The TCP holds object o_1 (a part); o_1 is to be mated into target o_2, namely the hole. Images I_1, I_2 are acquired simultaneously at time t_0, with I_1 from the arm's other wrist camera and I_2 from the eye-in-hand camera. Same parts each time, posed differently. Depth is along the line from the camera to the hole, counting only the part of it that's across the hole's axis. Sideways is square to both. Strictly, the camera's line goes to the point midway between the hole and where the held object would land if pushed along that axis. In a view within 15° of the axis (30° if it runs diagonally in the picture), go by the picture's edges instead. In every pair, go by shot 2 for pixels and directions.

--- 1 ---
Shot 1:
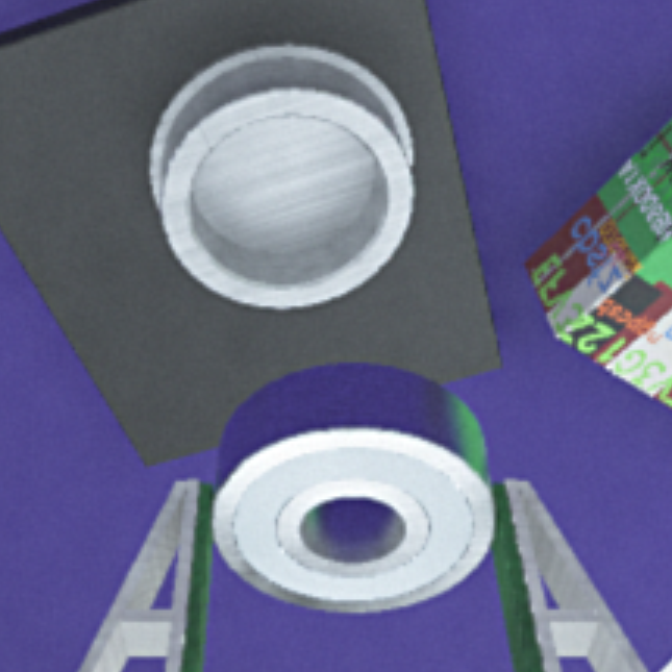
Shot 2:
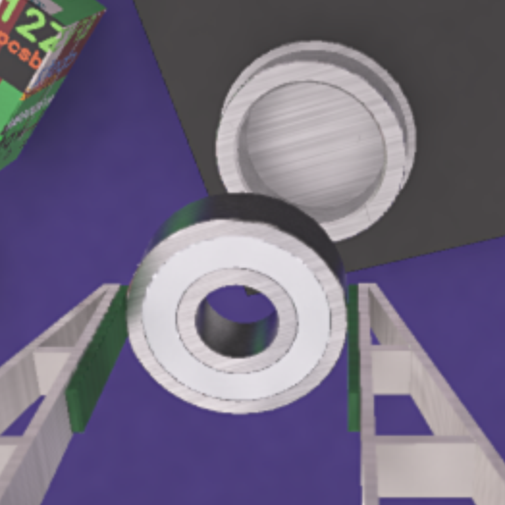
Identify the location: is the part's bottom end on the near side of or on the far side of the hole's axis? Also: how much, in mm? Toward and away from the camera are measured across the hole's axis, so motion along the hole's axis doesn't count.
3 mm to the far side

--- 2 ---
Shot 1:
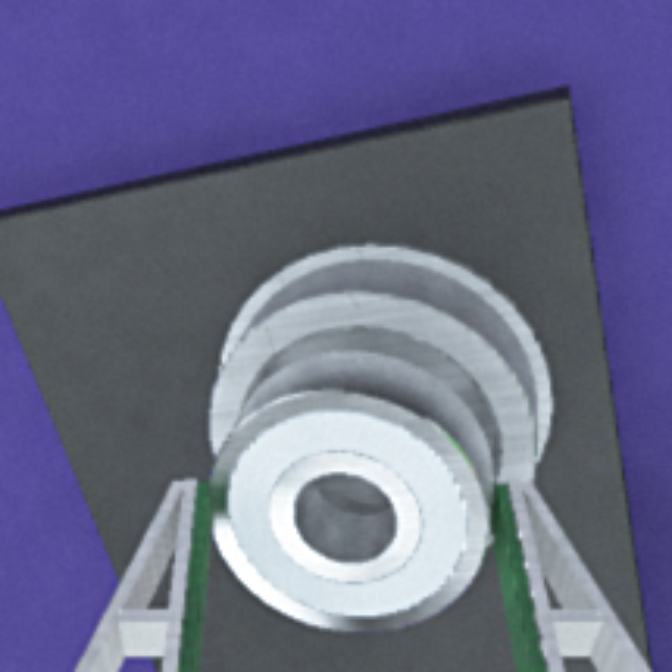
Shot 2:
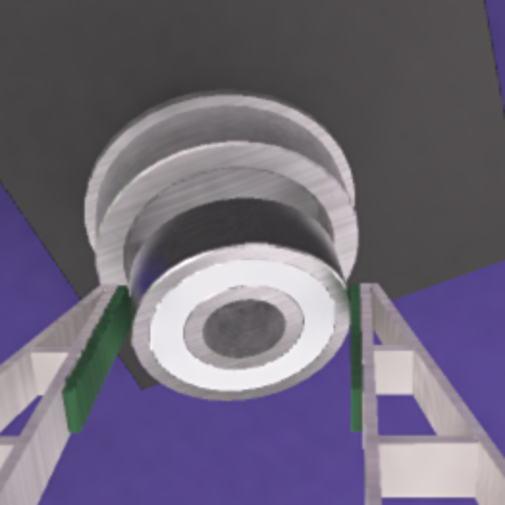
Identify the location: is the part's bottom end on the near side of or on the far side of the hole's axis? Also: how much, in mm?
0 mm

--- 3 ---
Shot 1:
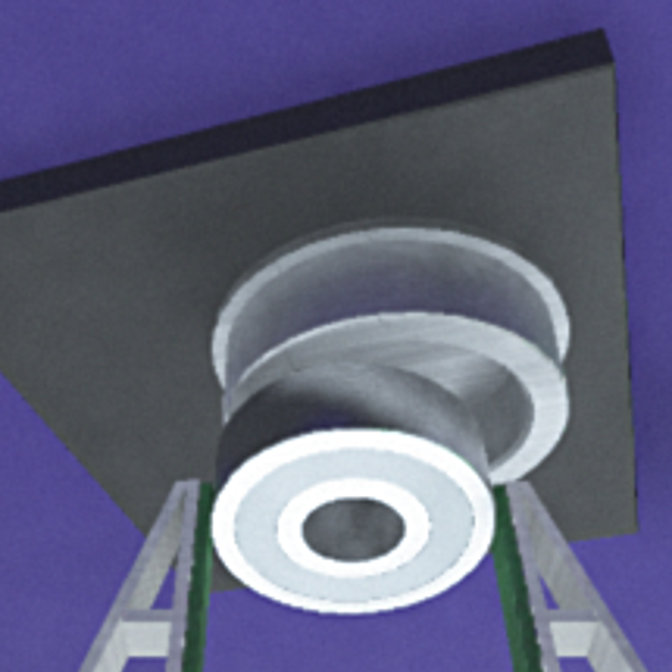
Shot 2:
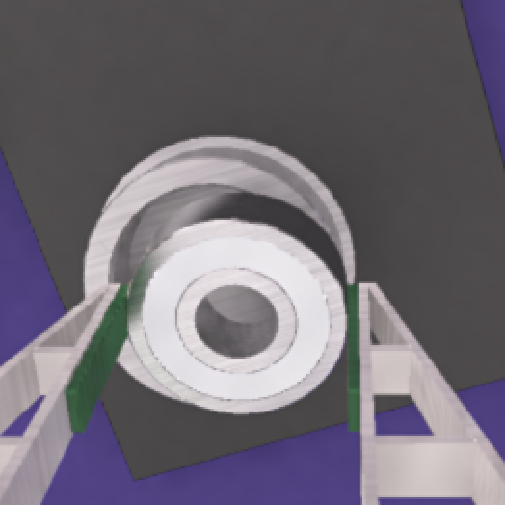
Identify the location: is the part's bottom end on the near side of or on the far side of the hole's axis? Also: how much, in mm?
4 mm to the near side
